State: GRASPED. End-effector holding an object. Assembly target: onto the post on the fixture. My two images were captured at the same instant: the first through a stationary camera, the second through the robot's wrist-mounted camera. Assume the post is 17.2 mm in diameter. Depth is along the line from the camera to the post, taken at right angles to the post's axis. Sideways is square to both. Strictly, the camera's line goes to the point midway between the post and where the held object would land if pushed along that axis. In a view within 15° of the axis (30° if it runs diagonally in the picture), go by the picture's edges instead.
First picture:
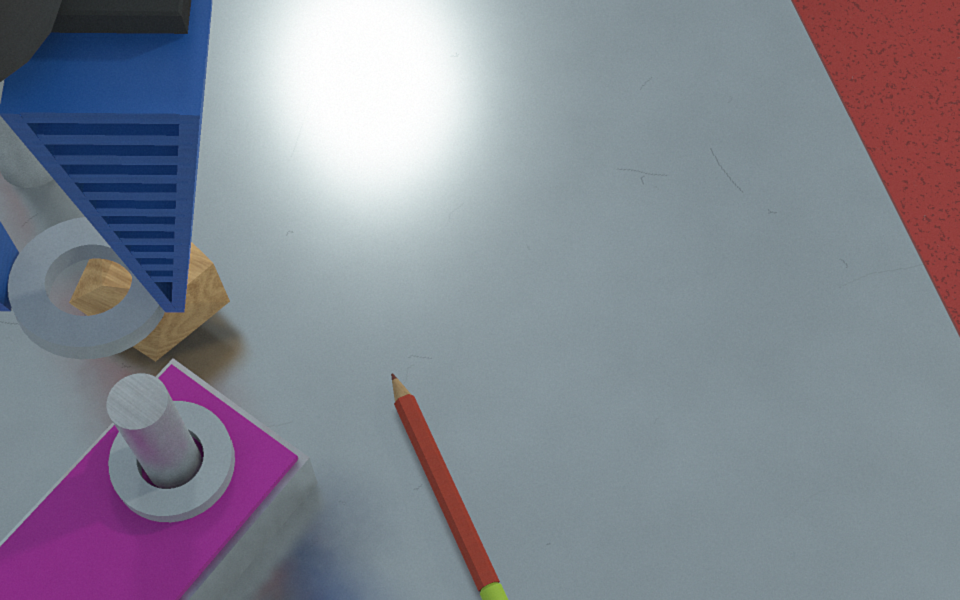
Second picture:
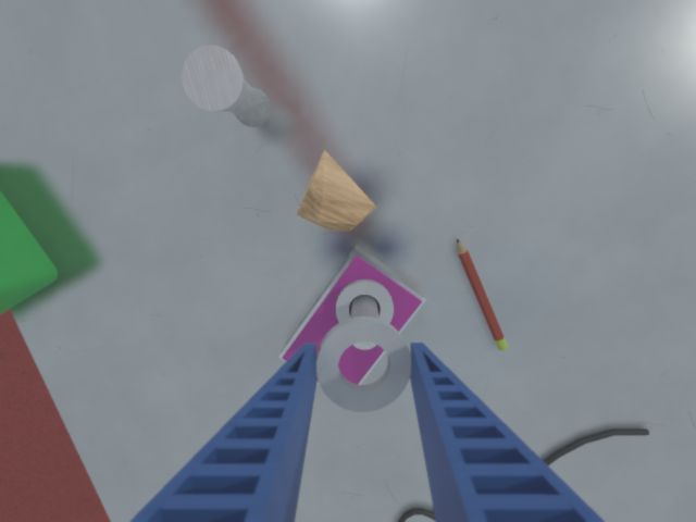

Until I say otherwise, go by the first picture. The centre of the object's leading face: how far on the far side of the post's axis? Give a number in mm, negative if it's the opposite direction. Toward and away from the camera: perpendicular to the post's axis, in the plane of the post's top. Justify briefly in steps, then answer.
The first picture: leading end at (92, 293), post at (137, 401)
The second picture: leading end at (362, 360), post at (364, 335)
Let g be the gap along the axis, d the offset away from the first picture's camera, and s the offset to the right in the first picture
s ≈ 3.9 mm
In the first picture it looks 28.9 mm out along the axis: 0.46 g + 0.89 d - 0.01 s = 28.9
In the second picture it looks 10.5 mm out along the axis: 0.37 g - 0.77 d - 0.51 s = 10.5
Solving: g = 48.9 mm, d = 7.3 mm
Final answer: 7.3
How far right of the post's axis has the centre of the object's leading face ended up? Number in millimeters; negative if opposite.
3.9
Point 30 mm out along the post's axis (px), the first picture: (110, 355)
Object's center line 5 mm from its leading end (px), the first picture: (89, 282)
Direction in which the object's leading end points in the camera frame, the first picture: [-0.09, 0.52, 0.85]
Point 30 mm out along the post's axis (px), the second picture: (364, 359)
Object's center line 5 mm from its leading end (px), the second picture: (364, 365)
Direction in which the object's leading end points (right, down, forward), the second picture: [-0.07, -0.12, 0.99]
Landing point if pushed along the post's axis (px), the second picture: (363, 320)
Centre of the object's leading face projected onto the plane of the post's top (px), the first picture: (138, 374)
